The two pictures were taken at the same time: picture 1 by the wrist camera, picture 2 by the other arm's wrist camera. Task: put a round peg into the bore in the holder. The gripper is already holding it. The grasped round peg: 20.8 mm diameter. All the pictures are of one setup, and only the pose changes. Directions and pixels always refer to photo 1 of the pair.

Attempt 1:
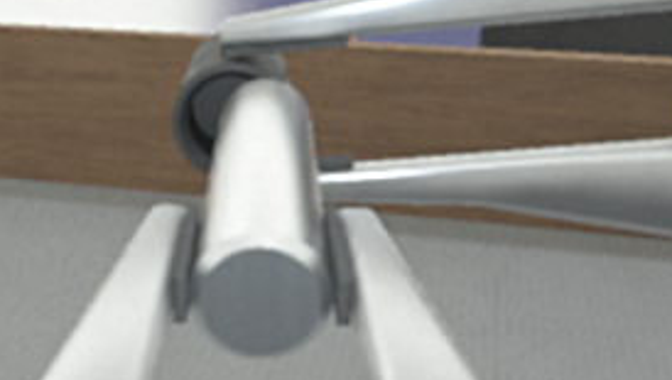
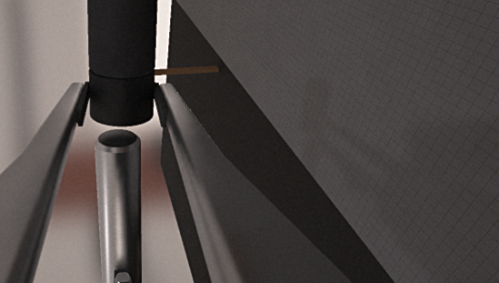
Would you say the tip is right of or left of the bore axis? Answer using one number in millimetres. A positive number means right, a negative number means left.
8
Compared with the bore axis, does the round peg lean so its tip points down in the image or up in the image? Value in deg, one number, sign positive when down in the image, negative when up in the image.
-2
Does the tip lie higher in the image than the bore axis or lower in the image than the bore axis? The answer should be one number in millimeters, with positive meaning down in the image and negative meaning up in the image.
-3
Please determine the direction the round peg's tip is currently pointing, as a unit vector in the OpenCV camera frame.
[0.02, -0.38, 0.93]

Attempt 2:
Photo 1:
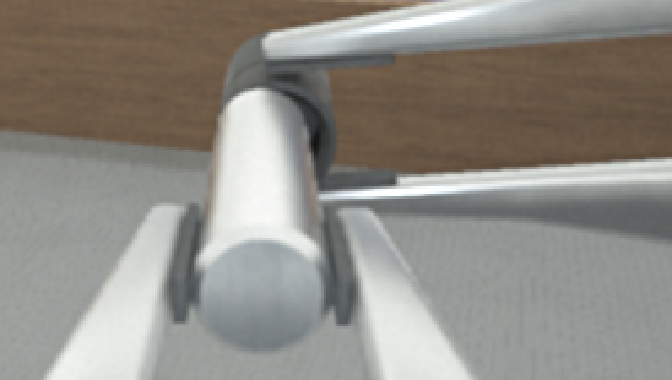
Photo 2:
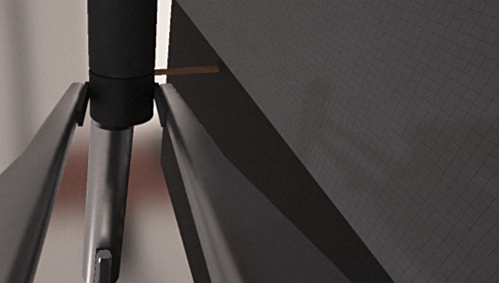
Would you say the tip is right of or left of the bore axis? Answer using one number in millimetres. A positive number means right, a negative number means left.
-4
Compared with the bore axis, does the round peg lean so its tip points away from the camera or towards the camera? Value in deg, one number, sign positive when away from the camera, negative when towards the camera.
4
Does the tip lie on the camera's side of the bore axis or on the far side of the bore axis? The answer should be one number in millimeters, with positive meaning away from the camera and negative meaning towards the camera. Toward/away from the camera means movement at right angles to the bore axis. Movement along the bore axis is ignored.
-4
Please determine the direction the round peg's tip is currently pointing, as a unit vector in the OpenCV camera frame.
[0.01, -0.34, 0.94]

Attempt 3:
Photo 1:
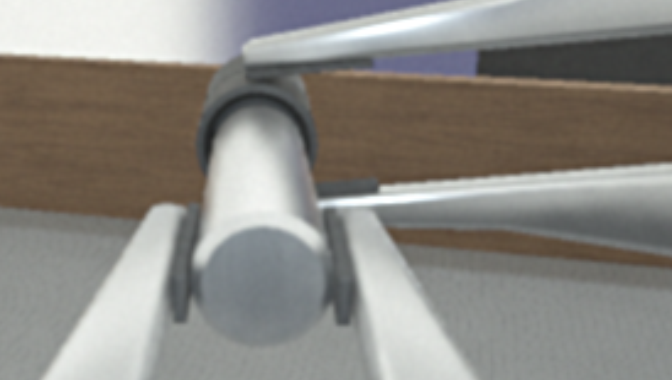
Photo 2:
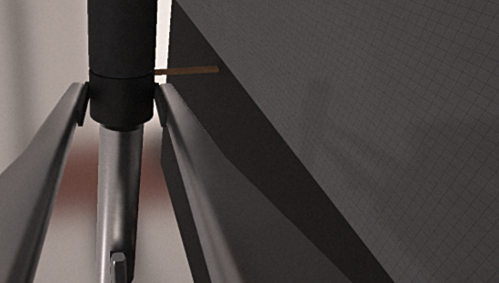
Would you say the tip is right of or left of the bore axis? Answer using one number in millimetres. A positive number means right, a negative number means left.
0
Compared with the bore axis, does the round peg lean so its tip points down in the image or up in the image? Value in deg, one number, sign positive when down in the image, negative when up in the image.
2
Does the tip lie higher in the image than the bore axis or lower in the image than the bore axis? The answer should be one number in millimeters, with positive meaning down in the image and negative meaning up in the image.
0
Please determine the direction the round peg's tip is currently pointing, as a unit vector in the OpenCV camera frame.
[0.00, -0.28, 0.96]

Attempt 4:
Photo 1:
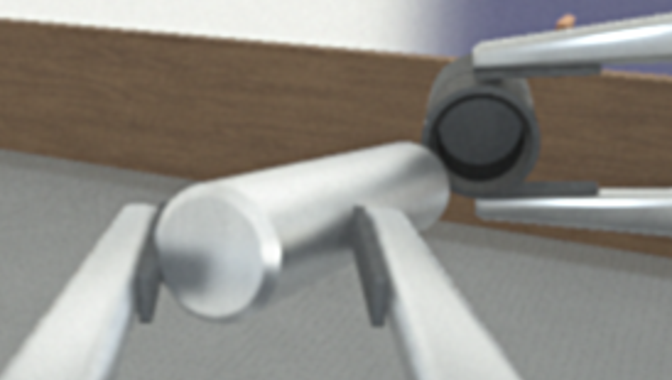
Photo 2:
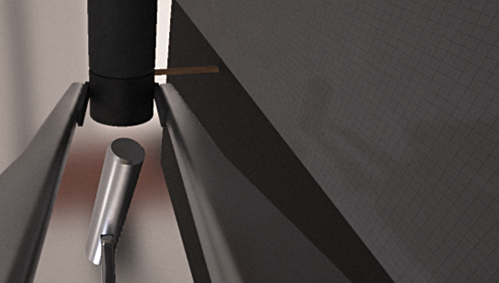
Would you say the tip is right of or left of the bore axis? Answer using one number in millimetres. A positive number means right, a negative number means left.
-16
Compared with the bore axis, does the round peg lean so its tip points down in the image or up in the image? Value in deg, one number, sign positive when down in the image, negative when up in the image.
9
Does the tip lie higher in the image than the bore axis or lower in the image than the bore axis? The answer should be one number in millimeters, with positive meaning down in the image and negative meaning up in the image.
5
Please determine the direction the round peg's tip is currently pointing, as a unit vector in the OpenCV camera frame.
[0.46, -0.14, 0.88]
